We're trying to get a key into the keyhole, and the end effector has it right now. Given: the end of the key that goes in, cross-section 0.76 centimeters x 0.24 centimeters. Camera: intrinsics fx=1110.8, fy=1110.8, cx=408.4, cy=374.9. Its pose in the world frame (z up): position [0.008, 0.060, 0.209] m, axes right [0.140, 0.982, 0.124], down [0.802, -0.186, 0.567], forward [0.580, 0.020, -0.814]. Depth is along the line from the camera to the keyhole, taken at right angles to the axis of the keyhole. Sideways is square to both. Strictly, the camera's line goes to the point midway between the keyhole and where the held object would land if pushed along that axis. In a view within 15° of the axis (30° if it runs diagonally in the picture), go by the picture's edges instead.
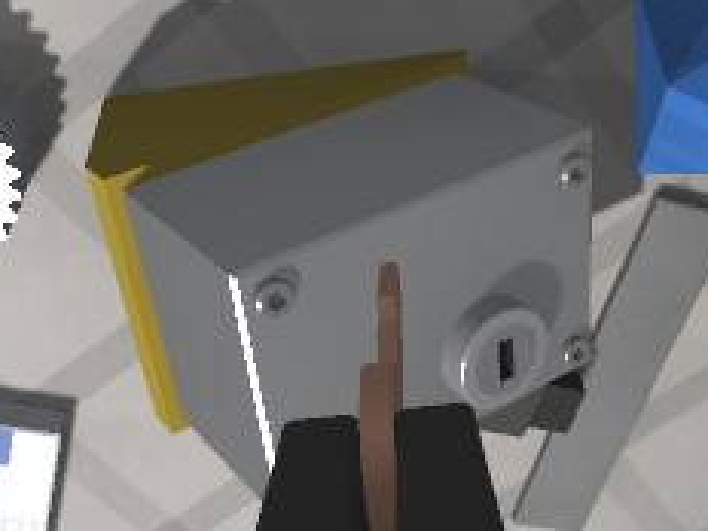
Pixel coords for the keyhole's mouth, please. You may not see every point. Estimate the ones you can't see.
(506, 359)

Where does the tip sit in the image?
(389, 269)

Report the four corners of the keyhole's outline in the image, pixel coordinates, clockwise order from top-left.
(498, 342), (512, 335), (514, 375), (500, 382)

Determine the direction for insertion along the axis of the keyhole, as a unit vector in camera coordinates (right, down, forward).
[-0.57, -0.43, 0.70]

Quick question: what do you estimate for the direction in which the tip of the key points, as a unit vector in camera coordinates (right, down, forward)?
[-0.01, -0.58, 0.81]

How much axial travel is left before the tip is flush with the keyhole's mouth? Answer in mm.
3 mm

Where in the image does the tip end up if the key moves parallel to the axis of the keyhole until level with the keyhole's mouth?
(376, 261)

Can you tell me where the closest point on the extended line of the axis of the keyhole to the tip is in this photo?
(519, 368)

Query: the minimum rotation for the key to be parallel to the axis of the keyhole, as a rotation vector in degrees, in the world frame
[-34, 2, 0]

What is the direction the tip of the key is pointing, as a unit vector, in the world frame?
[0.00, 0.11, -0.99]

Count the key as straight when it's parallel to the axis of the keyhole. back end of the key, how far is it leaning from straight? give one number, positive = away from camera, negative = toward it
-24°

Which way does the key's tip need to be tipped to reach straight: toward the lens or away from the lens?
Toward the lens, by 24°.

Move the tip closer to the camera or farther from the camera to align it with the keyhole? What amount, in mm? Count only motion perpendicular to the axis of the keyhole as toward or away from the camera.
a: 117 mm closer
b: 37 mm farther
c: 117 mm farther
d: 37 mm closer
b

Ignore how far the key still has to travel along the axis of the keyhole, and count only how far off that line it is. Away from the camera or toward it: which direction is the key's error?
Toward the camera.

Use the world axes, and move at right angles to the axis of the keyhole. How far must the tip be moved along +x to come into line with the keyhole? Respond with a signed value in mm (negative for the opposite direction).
30

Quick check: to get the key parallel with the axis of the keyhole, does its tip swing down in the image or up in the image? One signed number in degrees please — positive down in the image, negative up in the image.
25

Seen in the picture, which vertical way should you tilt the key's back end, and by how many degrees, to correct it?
Up, 25°

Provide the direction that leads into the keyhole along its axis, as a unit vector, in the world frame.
[-0.02, -0.47, -0.88]

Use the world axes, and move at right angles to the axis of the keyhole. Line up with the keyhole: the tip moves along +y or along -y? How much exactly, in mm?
+y, 19 mm
